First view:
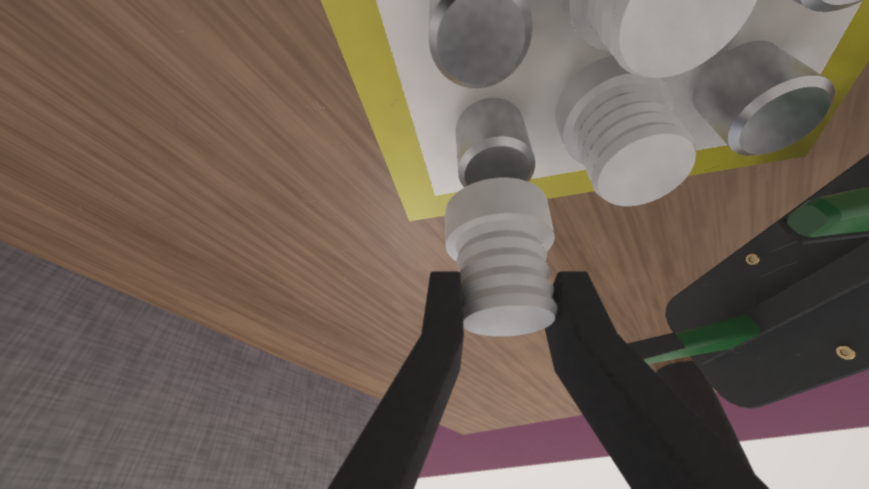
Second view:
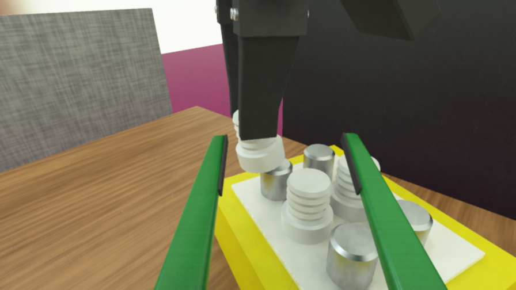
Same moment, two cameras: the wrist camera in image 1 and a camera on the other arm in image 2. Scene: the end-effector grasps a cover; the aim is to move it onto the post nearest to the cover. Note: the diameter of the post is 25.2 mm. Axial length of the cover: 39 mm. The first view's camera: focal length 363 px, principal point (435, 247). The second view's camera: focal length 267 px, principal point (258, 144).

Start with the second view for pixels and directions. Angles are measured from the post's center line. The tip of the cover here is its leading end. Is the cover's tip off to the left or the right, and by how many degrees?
The right, 9°

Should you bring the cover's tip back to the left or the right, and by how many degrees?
The left, 9°

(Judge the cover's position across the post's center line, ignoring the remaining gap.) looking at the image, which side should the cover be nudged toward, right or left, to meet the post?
right

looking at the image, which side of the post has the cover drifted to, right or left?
left

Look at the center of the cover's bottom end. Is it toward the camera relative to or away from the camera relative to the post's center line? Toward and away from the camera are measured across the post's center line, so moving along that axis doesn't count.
Toward

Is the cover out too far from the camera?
No

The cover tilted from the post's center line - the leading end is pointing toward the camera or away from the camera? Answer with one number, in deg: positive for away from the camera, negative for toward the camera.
3

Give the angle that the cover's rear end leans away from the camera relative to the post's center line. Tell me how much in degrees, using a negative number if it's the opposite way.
-3

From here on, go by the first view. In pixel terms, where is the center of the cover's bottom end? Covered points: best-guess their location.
(495, 211)

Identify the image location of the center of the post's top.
(497, 174)

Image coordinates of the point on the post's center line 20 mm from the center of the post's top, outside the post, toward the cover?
(504, 217)

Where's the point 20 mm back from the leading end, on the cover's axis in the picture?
(501, 263)

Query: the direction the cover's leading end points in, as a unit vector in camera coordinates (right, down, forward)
[-0.01, -0.86, 0.51]

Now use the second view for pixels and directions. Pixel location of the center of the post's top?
(276, 163)

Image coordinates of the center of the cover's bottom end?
(262, 159)

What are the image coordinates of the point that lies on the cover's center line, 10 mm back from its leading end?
(259, 147)

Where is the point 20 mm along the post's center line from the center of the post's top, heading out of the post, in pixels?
(276, 140)

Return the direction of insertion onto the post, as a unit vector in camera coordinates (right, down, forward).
[0.03, 0.88, 0.48]

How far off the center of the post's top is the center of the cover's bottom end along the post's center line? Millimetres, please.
6.1 mm

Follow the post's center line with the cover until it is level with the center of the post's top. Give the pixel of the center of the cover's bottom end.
(262, 166)

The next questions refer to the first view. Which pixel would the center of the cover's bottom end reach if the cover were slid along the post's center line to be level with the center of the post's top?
(493, 199)

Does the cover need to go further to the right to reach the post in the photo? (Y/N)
Y

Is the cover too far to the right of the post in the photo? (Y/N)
N
